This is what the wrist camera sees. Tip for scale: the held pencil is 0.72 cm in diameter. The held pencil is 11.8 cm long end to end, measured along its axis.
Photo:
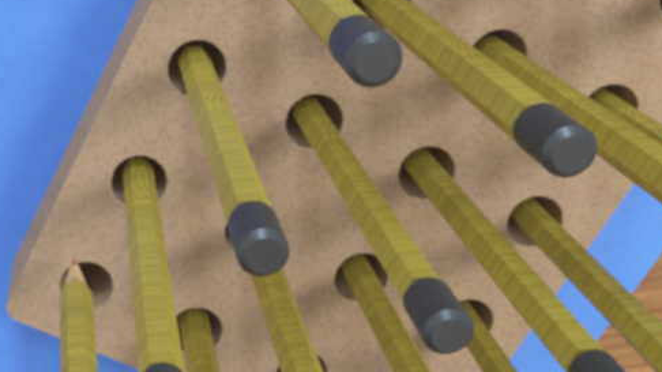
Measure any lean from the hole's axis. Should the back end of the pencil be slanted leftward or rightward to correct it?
It should be slanted leftward.
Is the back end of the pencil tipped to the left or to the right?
right
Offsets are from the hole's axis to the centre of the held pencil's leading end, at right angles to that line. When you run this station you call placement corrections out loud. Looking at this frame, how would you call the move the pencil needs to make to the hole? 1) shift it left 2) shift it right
2
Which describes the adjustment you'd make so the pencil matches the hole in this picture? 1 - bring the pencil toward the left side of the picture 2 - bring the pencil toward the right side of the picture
2
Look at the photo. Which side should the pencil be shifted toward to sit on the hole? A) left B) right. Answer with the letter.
B
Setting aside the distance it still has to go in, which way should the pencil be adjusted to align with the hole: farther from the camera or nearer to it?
Farther
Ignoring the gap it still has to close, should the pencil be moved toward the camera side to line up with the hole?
No
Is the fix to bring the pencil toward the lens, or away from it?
Away from the lens, 8.7 mm.
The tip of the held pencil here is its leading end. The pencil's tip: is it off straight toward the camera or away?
Toward, by 3°.
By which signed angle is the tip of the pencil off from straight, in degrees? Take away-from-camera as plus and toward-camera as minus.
-3°
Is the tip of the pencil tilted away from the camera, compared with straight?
No
